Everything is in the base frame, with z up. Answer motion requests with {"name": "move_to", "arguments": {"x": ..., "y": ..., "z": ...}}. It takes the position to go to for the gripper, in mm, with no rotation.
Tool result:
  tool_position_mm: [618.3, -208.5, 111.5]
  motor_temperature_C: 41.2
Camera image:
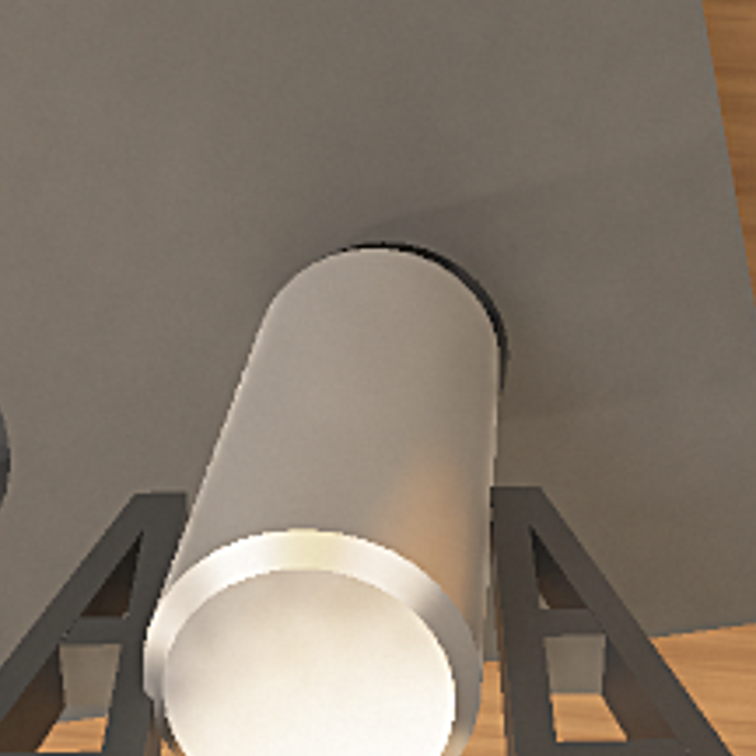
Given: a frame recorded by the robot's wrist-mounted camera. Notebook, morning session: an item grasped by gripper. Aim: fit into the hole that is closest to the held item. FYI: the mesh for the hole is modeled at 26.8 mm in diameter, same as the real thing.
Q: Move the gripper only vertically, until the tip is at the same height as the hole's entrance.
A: {"name": "move_to", "arguments": {"x": 618.3, "y": -208.5, "z": 106.3}}

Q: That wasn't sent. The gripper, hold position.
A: {"name": "move_to", "arguments": {"x": 618.3, "y": -208.5, "z": 111.5}}
